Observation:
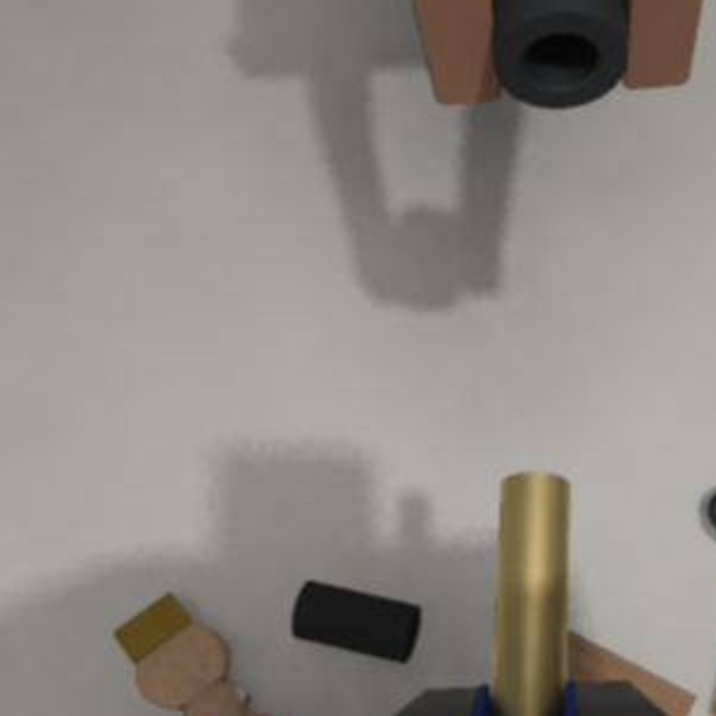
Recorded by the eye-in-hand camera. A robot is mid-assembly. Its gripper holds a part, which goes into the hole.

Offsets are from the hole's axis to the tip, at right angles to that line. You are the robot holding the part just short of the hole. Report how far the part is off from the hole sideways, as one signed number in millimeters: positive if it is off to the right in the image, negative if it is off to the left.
-6.0 mm
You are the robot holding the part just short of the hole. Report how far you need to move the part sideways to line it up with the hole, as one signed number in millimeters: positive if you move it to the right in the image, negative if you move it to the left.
+6.0 mm
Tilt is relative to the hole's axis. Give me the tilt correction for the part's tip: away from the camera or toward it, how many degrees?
Toward the camera, 8.3°
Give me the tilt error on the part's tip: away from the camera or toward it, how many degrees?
Away from the camera, 8.3°
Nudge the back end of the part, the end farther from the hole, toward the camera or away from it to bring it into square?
Away from it
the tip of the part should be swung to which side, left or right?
left
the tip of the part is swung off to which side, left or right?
right
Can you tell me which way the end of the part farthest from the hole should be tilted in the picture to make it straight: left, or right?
Right
